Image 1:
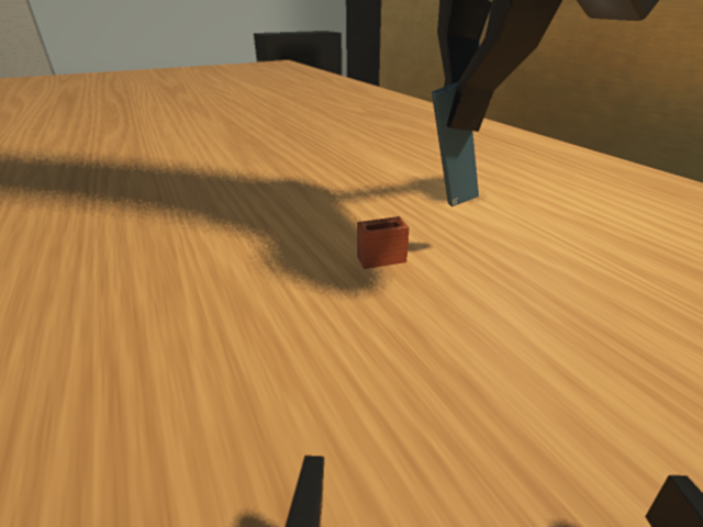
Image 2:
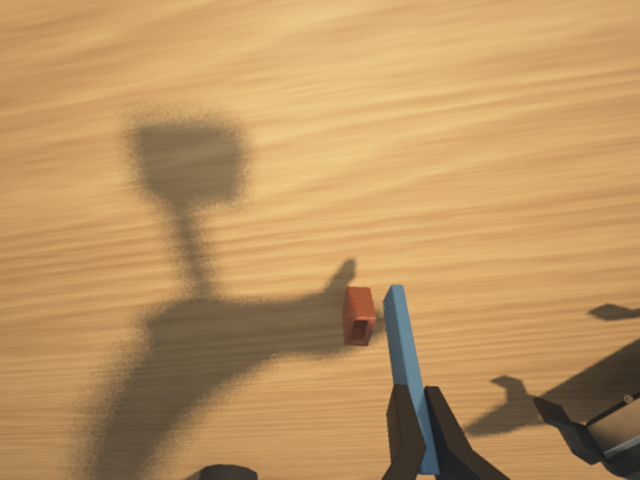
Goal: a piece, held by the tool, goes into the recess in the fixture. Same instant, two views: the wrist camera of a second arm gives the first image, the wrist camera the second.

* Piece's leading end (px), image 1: (463, 200)
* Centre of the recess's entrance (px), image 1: (382, 224)
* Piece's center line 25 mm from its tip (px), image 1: (457, 152)
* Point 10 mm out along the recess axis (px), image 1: (383, 205)
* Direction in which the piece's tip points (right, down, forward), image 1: [0.26, 0.77, 0.58]
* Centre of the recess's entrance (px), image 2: (359, 332)
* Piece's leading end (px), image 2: (392, 293)
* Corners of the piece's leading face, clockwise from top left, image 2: (391, 283), (403, 284), (393, 302), (381, 302)
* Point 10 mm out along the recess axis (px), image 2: (361, 351)
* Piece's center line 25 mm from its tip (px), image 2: (403, 361)
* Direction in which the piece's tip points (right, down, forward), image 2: [0.02, -0.78, 0.63]
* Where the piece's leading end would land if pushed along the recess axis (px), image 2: (387, 275)
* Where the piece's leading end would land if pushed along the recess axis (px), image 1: (460, 219)
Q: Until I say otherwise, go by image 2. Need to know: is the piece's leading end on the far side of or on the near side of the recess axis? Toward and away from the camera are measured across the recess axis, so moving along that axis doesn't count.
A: Near side
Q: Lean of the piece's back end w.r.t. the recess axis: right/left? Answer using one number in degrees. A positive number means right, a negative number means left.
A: -4
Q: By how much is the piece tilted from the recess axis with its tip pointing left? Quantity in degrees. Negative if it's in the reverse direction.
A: -4
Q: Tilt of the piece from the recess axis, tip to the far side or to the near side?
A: Near side
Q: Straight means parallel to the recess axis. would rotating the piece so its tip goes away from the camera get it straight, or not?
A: yes
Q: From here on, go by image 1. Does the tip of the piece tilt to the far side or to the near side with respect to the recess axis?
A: Far side
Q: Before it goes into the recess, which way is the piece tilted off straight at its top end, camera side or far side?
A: Camera side
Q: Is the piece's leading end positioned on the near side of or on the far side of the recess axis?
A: Far side
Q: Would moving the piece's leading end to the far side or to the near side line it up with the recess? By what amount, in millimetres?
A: 11.9 mm to the near side
